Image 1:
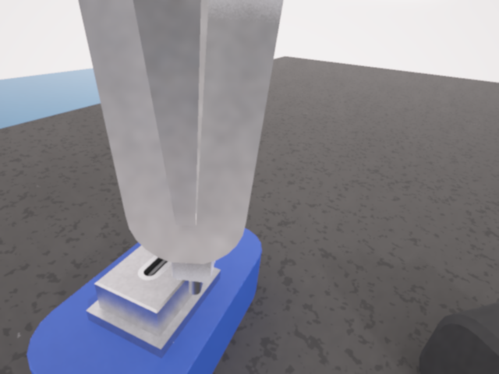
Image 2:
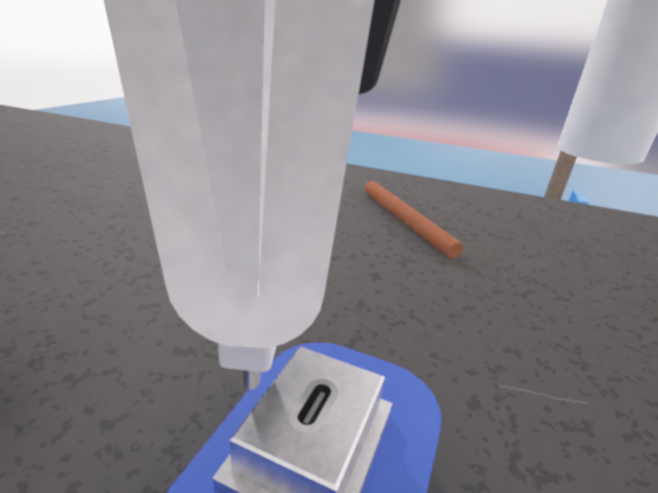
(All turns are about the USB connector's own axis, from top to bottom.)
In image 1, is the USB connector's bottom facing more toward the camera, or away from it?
away
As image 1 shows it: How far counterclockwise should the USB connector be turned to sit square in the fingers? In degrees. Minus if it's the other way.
5
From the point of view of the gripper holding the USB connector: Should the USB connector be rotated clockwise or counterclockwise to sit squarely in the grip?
counterclockwise
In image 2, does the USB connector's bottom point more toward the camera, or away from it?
away
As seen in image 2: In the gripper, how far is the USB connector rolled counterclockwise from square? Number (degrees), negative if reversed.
-5
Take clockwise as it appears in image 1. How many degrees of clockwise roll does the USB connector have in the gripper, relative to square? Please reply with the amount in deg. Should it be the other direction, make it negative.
5
